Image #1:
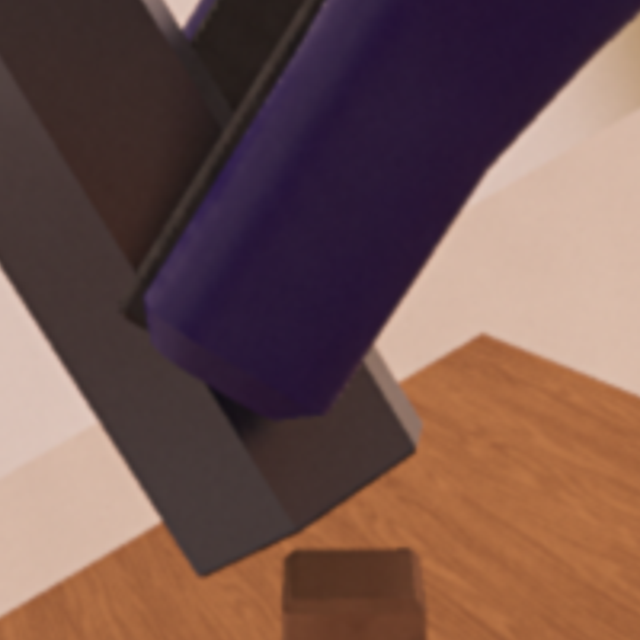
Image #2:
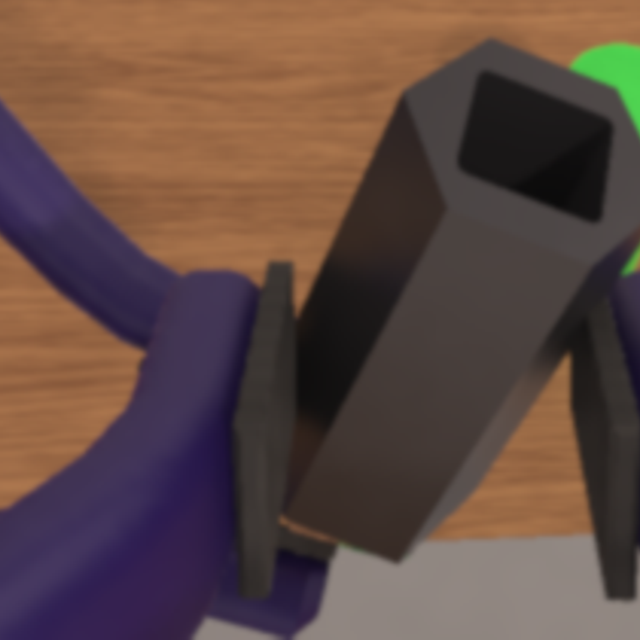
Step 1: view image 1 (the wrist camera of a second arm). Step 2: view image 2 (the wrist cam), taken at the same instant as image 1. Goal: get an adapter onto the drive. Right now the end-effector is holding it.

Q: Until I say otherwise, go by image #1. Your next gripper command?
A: Tilt the adapter's rear end 31° to the right and 14° toward the viewer, pivoting on its leading end. Twist it 3° anticlockwise, as seen from its rear end. Shift the adapter 2.4 mm to the right. Then slide it straight on.
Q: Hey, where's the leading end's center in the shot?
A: (315, 502)
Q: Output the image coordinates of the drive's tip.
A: (352, 572)
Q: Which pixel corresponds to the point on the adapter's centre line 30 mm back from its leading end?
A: (68, 106)
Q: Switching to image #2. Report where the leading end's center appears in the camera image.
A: (363, 452)
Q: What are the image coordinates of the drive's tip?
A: (355, 484)
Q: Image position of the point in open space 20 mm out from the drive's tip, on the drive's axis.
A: (344, 474)
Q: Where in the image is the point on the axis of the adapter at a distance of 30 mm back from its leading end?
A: (491, 225)
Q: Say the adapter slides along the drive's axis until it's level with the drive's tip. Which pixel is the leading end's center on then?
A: (365, 455)
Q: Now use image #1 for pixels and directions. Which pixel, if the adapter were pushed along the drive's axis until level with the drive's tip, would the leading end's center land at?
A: (317, 572)
